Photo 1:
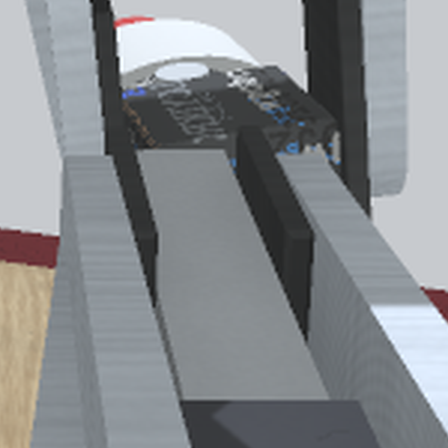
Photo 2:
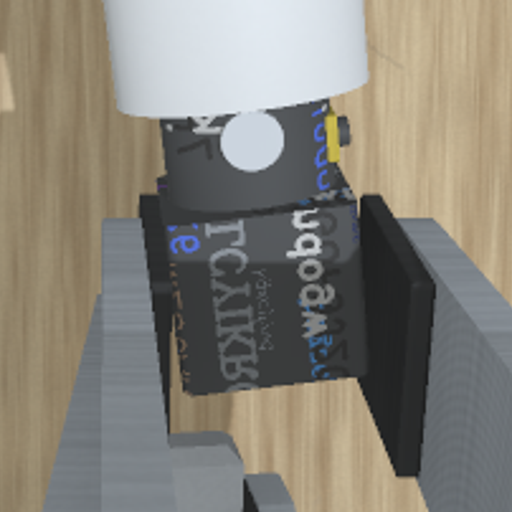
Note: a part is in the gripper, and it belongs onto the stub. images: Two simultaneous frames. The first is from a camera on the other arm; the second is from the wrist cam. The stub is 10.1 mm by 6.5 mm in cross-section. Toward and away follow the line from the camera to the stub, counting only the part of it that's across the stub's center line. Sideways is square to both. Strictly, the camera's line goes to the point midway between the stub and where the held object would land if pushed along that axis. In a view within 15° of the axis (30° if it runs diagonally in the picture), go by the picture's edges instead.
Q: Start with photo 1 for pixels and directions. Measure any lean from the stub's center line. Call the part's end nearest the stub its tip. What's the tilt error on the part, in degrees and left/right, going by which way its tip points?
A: 7.2° right
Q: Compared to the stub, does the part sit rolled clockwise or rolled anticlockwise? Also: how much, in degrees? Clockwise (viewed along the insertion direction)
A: 6.9° clockwise
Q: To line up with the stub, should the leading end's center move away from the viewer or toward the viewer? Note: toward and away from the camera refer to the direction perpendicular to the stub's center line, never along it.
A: toward
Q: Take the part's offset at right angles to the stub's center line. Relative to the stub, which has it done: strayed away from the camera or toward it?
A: away
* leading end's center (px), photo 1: [251, 205]
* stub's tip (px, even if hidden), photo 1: [170, 174]
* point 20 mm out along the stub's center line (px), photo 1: [150, 112]
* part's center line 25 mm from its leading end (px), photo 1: [191, 131]
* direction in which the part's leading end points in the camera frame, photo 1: [0.13, 0.30, -0.94]
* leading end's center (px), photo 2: [268, 353]
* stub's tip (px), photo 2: [193, 439]
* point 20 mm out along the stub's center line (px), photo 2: [198, 271]
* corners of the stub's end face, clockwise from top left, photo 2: [160, 433], [221, 430], [227, 444], [165, 448]
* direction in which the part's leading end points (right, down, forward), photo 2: [0.13, 0.94, 0.32]
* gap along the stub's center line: 7 mm
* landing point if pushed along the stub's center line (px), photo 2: [265, 408]
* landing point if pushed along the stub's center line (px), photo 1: [262, 231]
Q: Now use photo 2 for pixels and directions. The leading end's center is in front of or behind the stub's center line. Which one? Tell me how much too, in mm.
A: 8 mm behind
